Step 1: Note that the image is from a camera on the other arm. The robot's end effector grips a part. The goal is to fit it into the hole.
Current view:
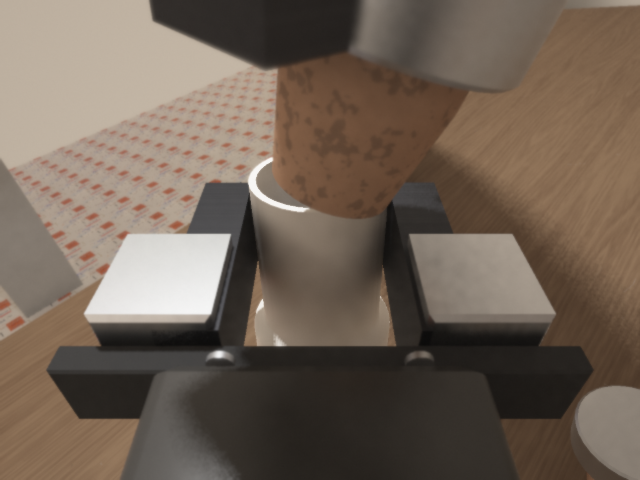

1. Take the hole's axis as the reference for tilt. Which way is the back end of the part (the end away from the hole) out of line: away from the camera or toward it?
Toward it

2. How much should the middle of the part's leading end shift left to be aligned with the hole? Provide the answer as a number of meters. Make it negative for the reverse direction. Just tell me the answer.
0.003

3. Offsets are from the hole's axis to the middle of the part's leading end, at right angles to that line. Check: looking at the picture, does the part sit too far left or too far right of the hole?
Too far right

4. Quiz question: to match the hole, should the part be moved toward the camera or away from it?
Away from it

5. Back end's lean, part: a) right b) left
a
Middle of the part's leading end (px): [330, 181]
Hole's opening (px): [319, 176]
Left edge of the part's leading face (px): [272, 166]
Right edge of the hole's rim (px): [382, 175]
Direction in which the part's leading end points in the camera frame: [-0.29, 0.76, 0.58]
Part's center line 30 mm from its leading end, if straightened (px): [330, 14]
